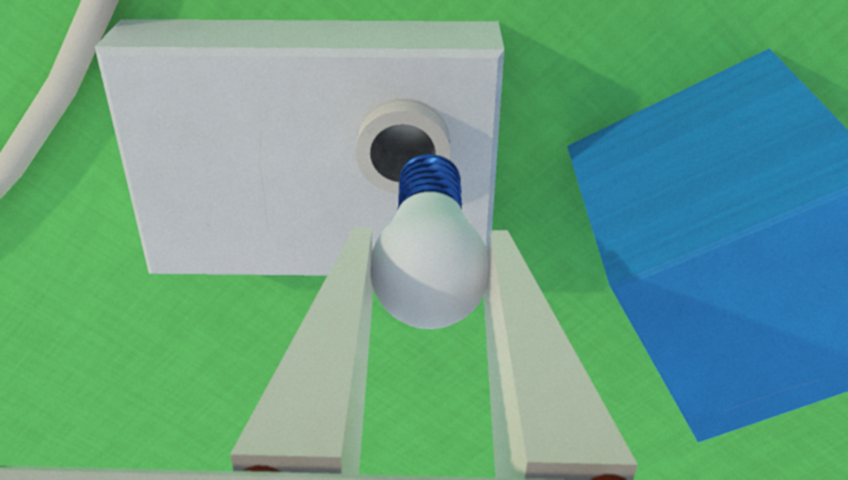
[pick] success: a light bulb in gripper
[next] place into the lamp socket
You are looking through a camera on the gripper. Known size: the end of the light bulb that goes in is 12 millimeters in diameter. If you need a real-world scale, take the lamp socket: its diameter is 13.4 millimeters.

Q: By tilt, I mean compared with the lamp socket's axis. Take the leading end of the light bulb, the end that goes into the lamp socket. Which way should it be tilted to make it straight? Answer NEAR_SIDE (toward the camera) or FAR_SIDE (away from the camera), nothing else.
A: FAR_SIDE
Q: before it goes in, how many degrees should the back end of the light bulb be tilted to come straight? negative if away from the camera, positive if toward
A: +7°
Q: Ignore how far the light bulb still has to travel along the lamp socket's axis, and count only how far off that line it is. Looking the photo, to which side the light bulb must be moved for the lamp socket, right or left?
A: Left
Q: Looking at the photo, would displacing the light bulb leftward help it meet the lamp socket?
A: Yes
